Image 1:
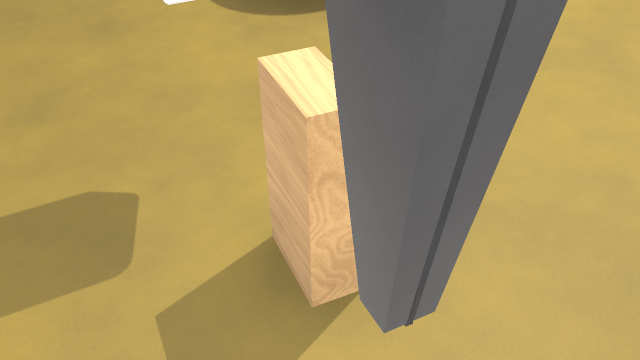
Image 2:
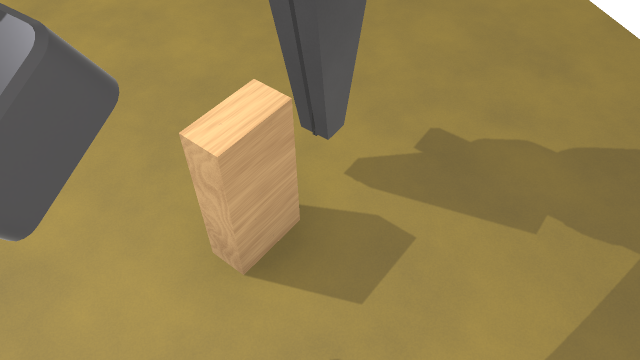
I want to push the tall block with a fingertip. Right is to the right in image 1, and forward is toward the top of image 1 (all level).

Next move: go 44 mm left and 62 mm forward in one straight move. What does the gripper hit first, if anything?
The tall block
